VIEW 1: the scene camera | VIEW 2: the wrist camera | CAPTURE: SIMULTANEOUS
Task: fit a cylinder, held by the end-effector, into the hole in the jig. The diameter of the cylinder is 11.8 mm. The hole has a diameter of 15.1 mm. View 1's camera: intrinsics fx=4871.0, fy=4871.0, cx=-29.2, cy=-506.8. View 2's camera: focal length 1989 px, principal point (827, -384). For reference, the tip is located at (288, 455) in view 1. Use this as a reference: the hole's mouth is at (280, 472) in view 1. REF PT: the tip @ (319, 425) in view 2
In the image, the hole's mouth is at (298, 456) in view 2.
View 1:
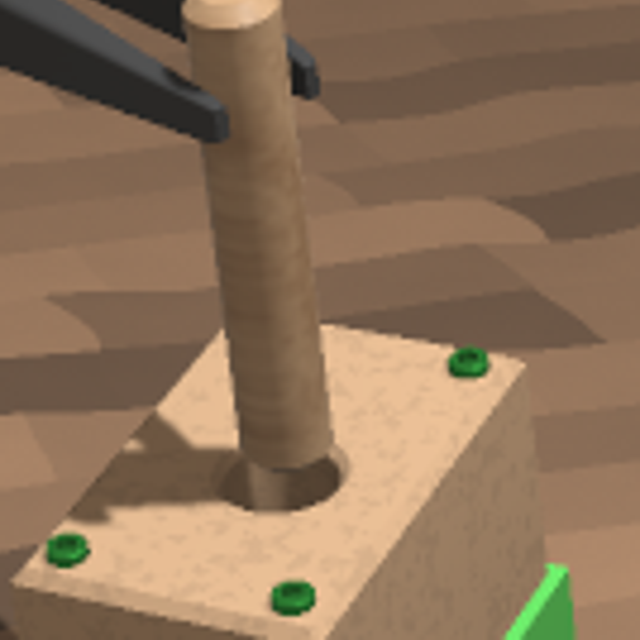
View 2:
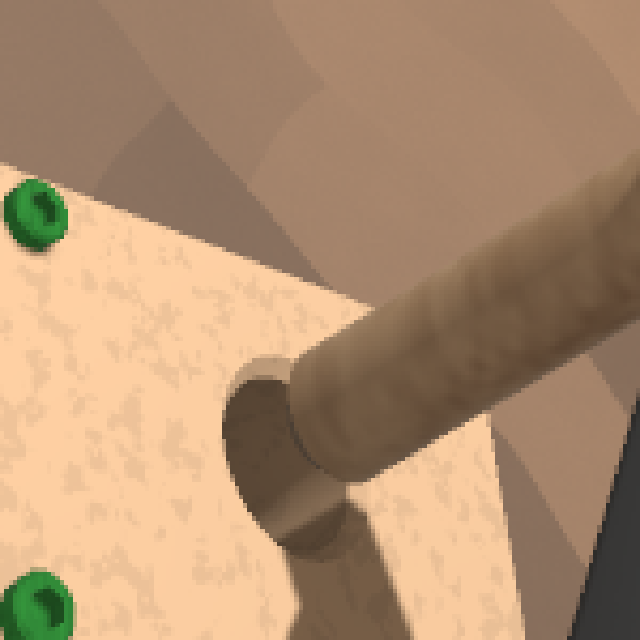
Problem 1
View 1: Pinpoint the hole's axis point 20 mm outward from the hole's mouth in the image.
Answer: (263, 337)
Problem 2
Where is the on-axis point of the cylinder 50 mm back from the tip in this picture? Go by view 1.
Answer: (244, 108)
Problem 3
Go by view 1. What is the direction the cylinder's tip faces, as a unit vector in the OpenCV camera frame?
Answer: [0.13, 0.92, 0.38]
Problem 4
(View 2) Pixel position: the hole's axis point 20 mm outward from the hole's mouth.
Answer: (482, 345)
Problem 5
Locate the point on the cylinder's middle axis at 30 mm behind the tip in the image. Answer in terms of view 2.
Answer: (600, 256)
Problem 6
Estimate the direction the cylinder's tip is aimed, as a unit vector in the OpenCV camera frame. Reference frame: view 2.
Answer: [-0.81, 0.54, 0.20]
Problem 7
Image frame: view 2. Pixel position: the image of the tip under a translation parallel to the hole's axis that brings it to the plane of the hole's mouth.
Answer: (294, 440)
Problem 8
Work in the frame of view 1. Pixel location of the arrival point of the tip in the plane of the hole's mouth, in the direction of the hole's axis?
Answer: (290, 473)
